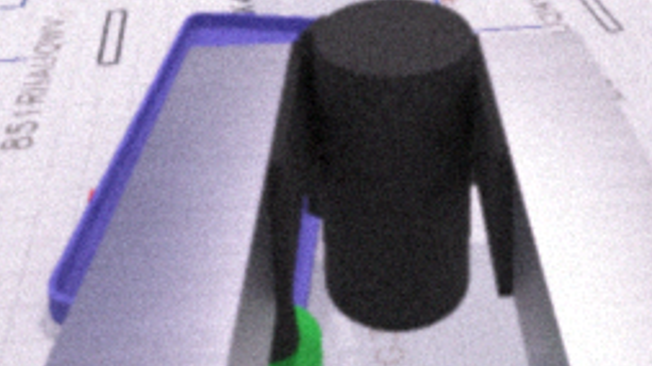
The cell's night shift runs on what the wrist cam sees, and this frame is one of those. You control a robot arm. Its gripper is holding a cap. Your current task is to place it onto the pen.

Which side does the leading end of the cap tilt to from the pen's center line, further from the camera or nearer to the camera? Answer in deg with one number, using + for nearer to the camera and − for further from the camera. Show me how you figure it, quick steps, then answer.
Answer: Leading end at [397, 275]
30 mm back along its center line: [394, 66]
If it were straight, that would be at [408, 67]
The difference has a component of 1.3 px further from the camera
At about 4.6 px/mm, that's 1.3 / 4.6 = 0.3 mm
Its top leans asin(0.3 / 30) = 1° that way, so its leading end points nearer to the camera
=> 1
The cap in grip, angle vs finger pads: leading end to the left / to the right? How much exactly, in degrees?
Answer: 1° left
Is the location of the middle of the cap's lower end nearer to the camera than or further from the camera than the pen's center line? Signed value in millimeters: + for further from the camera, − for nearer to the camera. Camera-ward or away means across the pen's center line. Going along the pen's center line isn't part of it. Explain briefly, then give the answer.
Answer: Leading end at [397, 275], pen at [274, 284]
Gap along the axis ≈ 0.9 mm
Pushed straight on, it lands at [397, 280]
Its miss has a component of 4.8 px further from the camera
Scale that way ≈ 6.09 px/mm
Offset = 4.8 / 6.09 = 0.8 mm
=> 0.8
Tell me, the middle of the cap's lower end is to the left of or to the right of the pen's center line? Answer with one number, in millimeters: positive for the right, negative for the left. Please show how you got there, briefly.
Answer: Leading end at [397, 275], pen at [274, 284]
Gap along the axis ≈ 0.9 mm
Pushed straight on, it lands at [397, 280]
Its miss has a component of 122.7 px to the right
Scale that way ≈ 7.9 px/mm
Offset = 122.7 / 7.9 = 15.5 mm
=> 15.5
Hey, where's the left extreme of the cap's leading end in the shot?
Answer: [324, 278]
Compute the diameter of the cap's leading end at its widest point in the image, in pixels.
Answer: 145
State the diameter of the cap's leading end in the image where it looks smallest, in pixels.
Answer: 110
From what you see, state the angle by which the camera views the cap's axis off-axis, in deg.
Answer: 47
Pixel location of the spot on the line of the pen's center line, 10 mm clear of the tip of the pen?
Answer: [274, 218]
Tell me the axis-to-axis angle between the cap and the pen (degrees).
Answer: 3
